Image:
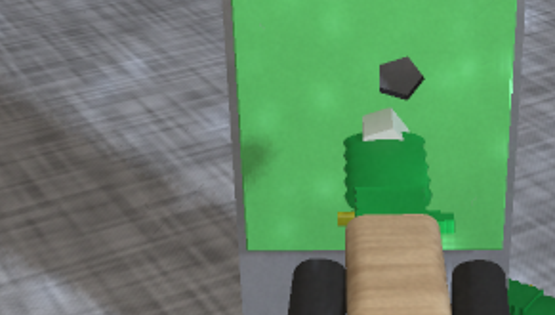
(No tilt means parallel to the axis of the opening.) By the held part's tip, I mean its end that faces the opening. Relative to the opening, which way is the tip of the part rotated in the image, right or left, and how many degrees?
Left, 2 degrees

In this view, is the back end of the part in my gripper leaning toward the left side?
No

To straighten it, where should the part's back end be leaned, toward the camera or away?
It should be leaned toward the camera.

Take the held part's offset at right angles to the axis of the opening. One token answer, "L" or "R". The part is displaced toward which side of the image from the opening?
L

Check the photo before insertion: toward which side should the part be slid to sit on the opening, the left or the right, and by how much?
The right, 4 mm

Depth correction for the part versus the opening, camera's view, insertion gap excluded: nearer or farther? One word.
farther

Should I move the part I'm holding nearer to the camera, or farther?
I should move it farther.

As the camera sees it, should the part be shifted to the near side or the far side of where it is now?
the far side
